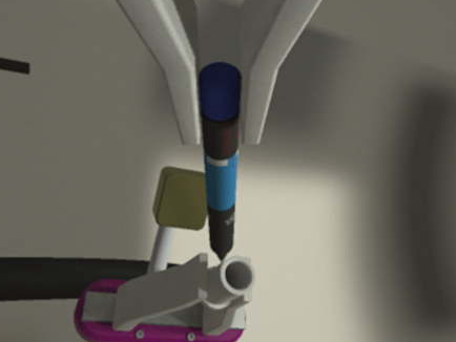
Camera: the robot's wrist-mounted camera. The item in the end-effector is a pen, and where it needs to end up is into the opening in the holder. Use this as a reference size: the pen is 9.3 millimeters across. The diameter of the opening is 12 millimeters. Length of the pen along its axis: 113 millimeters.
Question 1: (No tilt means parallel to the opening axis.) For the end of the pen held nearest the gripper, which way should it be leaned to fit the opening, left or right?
right
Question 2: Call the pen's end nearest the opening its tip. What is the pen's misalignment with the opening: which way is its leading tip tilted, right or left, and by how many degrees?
Right, 20 degrees
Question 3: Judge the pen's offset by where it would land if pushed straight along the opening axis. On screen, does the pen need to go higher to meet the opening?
No
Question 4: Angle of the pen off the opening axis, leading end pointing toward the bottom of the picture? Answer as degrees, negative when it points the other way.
5
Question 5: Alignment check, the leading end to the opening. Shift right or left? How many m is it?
0.008 m right
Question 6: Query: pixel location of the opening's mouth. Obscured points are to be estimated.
(238, 274)
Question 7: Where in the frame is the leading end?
(221, 261)
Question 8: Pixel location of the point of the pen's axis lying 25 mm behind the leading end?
(221, 238)
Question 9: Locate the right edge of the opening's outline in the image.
(251, 275)
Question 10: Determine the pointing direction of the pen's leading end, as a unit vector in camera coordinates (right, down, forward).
[0.00, 0.62, 0.79]
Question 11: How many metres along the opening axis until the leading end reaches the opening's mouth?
0.002 m
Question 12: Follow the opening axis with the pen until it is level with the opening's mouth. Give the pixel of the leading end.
(219, 263)
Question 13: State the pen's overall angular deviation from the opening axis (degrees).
21
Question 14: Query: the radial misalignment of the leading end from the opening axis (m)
0.009
